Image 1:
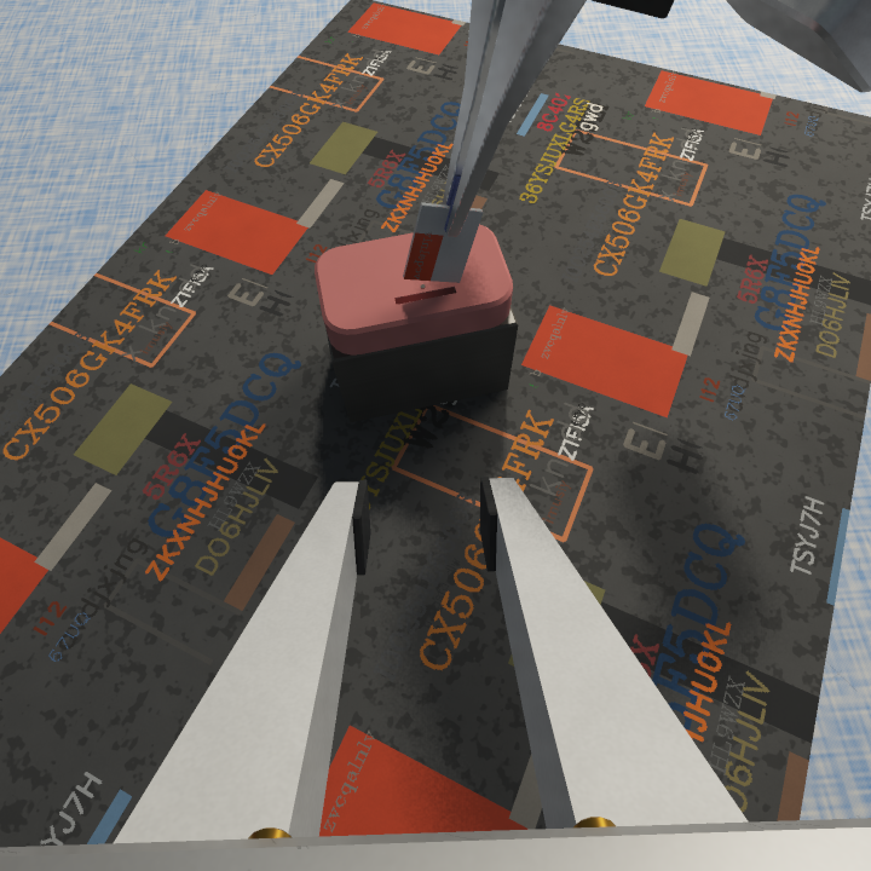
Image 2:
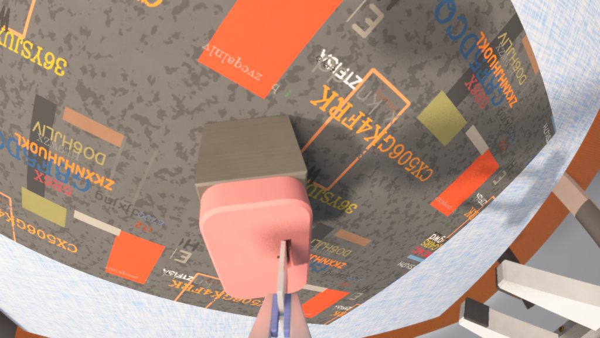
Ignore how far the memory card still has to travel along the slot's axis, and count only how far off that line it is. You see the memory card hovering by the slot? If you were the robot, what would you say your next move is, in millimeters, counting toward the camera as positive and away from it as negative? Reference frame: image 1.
+3.2 mm
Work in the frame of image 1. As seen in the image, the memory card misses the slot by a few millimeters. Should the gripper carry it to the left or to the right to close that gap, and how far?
To the left, 2.8 mm
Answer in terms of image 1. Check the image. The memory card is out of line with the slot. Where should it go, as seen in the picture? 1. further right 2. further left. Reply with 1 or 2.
2
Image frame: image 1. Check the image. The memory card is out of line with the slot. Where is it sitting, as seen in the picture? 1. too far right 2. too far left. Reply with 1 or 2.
1
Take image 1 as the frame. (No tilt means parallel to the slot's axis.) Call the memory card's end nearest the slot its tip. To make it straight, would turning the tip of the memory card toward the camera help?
No
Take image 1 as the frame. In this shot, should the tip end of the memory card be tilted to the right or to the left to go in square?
It should be tilted to the right.
